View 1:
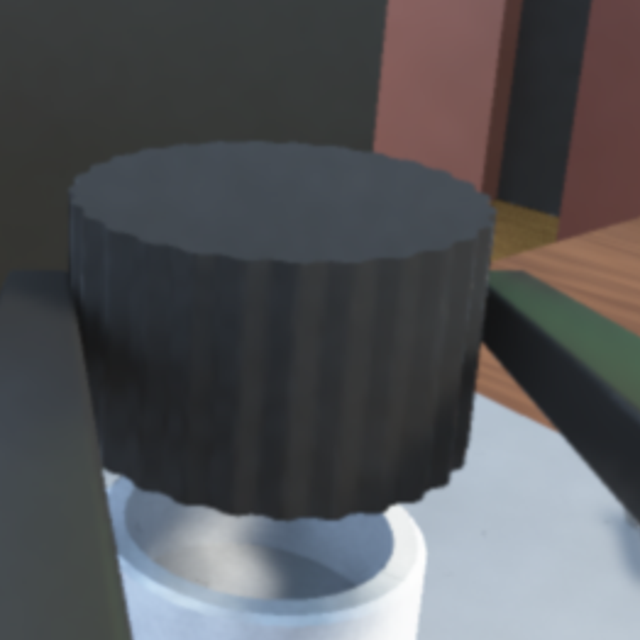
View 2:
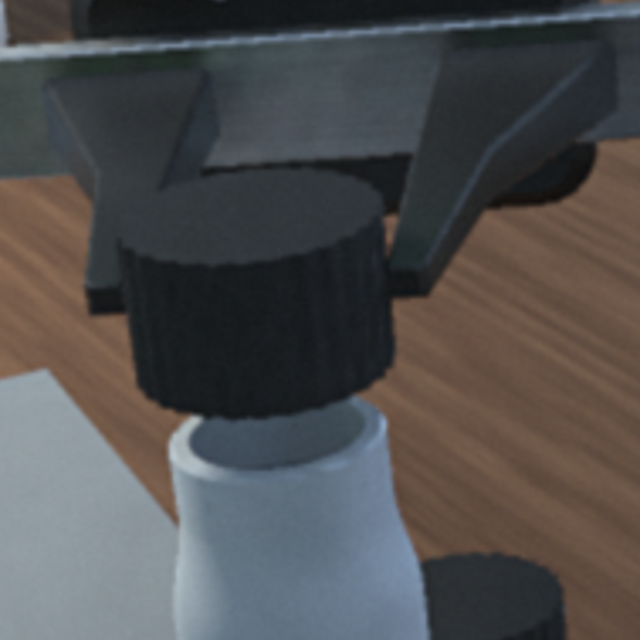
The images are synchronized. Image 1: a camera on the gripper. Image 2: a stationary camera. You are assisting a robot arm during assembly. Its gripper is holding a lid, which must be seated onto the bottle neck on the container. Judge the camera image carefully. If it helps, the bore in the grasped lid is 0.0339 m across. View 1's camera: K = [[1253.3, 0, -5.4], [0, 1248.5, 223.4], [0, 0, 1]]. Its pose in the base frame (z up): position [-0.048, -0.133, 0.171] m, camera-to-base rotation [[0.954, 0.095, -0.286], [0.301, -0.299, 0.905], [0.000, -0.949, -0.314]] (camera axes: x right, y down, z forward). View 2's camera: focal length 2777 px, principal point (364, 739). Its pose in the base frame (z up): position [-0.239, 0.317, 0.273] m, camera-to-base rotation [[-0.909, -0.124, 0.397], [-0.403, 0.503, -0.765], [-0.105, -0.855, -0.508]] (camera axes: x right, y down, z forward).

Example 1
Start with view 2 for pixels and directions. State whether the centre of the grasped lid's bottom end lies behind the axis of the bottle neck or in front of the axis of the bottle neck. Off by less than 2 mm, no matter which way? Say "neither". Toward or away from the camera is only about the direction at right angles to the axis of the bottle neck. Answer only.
neither
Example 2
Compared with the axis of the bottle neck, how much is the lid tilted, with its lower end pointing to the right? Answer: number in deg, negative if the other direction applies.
-1
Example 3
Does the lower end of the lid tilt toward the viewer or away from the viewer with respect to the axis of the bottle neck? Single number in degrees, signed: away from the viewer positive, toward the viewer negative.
0
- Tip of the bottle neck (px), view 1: (256, 521)
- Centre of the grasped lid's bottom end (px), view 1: (262, 417)
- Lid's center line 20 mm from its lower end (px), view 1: (273, 227)
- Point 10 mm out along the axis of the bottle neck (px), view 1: (263, 433)
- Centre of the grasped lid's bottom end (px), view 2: (266, 365)
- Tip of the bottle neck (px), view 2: (276, 431)
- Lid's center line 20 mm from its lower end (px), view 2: (250, 236)
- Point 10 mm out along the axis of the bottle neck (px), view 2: (268, 370)
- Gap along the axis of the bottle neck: 11.2 mm
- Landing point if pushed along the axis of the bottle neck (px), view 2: (275, 434)
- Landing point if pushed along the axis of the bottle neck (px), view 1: (254, 515)
